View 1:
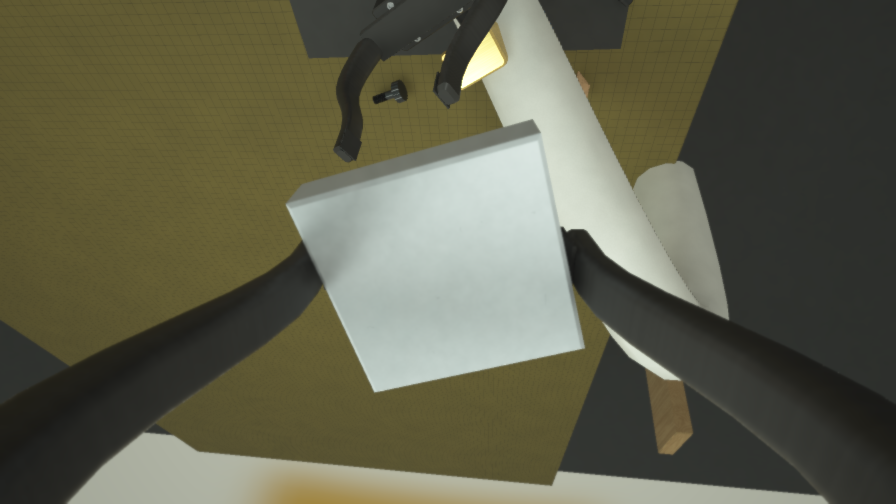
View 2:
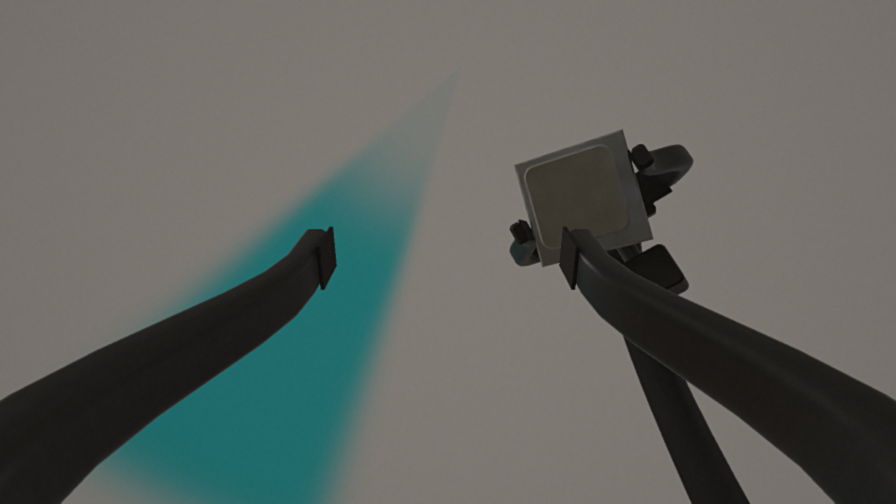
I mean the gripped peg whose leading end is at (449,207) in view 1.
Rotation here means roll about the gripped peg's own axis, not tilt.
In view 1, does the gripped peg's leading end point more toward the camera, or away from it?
Away
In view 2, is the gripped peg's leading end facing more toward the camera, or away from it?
Toward
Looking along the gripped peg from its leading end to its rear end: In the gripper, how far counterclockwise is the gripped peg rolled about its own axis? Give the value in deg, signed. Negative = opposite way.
-16
